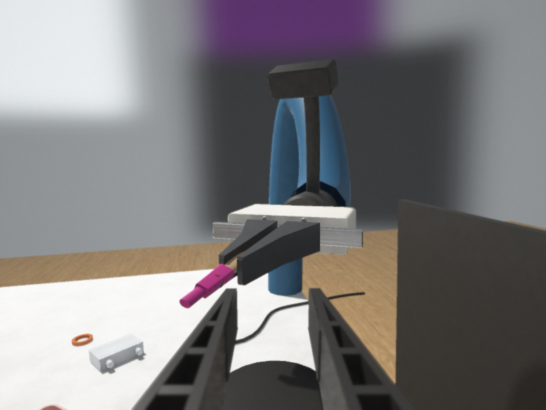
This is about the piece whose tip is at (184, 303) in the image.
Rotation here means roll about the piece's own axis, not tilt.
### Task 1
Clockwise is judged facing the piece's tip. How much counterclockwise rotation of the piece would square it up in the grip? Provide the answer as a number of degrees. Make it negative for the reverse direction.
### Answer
24
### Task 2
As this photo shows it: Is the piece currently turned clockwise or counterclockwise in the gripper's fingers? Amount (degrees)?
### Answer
clockwise, 24°
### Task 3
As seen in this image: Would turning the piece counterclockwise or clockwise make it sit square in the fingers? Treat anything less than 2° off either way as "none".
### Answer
counterclockwise
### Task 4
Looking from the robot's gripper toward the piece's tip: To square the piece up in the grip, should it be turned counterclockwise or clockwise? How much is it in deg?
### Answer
clockwise, 24°
